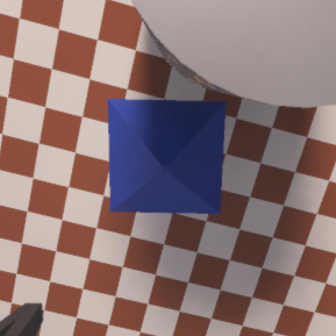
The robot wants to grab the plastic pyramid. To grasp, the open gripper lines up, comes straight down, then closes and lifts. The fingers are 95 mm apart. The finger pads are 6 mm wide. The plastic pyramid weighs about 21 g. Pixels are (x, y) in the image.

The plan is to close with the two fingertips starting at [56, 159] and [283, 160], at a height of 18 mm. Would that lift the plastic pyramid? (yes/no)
no
